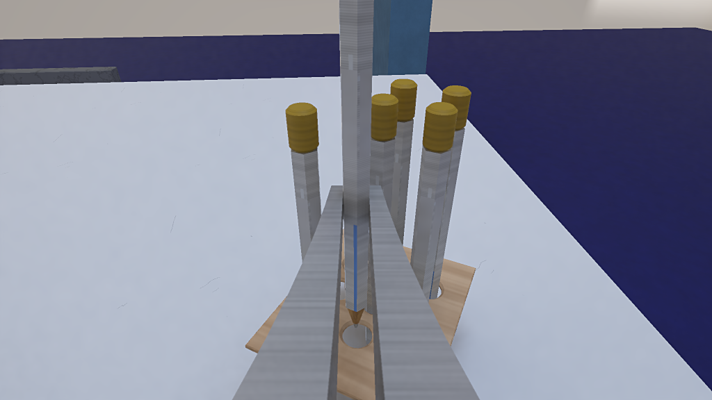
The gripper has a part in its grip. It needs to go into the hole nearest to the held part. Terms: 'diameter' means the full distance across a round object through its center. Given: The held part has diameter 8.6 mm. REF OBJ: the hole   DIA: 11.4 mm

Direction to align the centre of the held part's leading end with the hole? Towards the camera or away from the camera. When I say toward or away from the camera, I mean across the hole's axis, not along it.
towards

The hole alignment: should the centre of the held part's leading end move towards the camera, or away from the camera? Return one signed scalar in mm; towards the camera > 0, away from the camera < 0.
1

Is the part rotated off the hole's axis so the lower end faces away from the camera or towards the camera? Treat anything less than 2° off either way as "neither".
neither
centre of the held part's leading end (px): [355, 327]
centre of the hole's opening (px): [357, 333]
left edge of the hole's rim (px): [342, 333]
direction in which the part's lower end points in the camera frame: [0.00, 0.84, 0.55]
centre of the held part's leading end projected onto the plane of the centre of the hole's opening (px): [355, 331]
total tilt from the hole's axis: 0°
